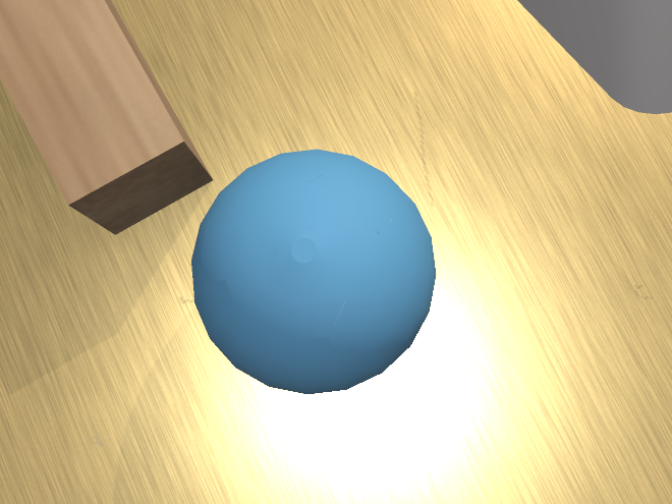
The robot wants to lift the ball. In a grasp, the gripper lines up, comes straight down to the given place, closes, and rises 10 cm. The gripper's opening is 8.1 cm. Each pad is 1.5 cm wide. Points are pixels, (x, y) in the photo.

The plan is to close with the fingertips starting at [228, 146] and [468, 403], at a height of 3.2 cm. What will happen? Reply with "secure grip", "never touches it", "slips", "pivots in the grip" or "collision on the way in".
secure grip
